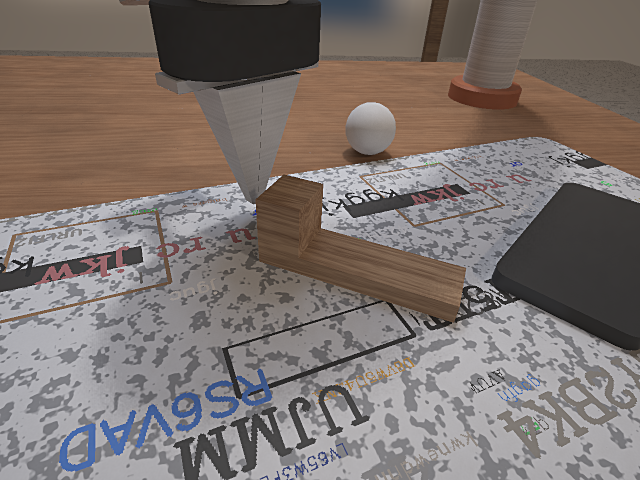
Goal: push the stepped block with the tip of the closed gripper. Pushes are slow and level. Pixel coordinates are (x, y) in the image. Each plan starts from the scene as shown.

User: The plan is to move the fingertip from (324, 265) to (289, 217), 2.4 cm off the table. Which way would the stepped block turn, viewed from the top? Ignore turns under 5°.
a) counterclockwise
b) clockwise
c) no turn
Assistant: b

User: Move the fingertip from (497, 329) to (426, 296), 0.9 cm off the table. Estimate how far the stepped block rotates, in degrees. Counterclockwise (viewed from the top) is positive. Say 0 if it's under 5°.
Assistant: 0

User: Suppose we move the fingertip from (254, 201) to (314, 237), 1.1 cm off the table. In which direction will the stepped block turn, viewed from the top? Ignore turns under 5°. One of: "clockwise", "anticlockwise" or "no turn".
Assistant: no turn
